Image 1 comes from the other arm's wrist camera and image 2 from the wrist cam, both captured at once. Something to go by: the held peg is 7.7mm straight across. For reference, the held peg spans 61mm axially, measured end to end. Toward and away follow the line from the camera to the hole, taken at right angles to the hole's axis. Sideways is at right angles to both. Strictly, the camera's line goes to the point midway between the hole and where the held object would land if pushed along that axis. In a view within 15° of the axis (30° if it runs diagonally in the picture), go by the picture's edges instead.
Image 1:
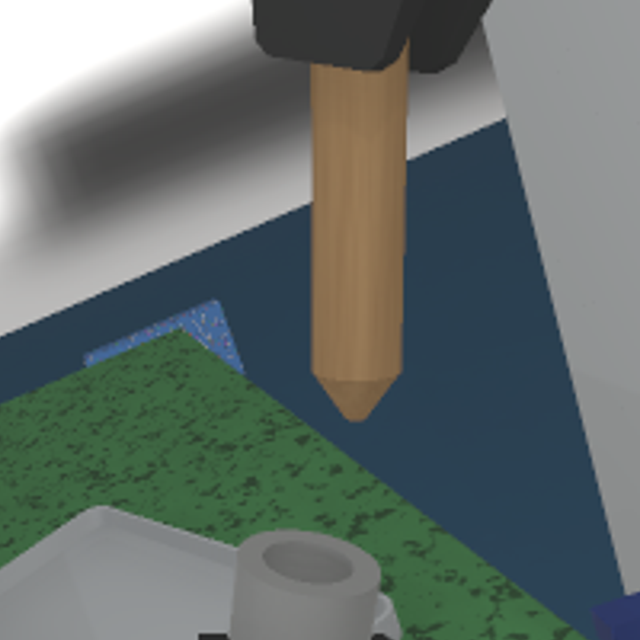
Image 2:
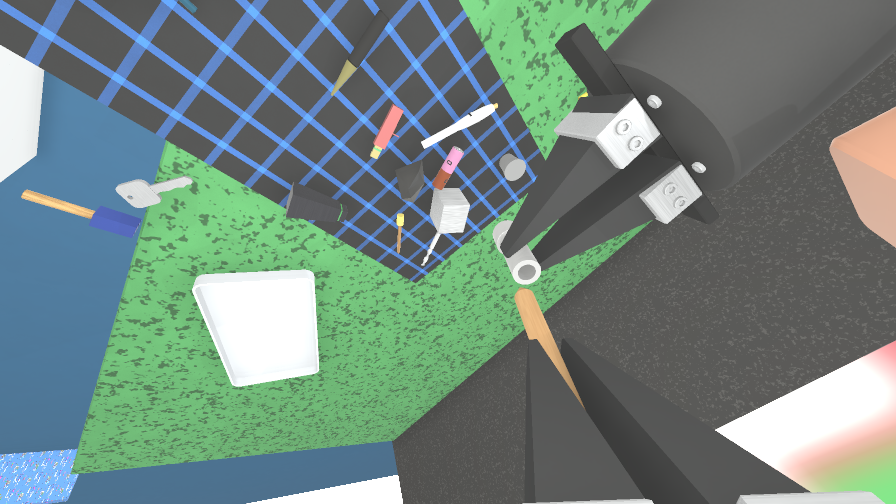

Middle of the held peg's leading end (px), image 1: x=355, y=417
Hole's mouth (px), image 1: x=307, y=561
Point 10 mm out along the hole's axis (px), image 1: x=319, y=462
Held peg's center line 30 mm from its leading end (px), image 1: x=358, y=80
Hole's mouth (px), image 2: x=526, y=272
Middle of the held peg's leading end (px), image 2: x=520, y=289
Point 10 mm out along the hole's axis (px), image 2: x=533, y=284
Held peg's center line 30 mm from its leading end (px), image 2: x=544, y=347
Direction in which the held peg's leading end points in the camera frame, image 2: [-0.08, -0.56, 0.82]
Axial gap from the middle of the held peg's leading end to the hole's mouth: 12.8 mm
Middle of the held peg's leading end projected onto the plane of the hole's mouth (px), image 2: x=513, y=273
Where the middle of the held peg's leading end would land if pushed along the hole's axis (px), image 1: x=338, y=541
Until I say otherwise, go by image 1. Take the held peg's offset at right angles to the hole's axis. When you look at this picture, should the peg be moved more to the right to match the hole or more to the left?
left
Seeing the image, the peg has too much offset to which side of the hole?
The right
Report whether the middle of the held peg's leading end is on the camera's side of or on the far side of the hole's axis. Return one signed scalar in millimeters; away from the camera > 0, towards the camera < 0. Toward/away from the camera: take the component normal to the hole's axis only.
5.3
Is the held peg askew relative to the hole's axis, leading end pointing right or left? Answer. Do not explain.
Right
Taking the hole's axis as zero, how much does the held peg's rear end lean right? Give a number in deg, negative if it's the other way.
-6
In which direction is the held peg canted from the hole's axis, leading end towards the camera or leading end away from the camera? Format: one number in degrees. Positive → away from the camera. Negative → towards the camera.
-1
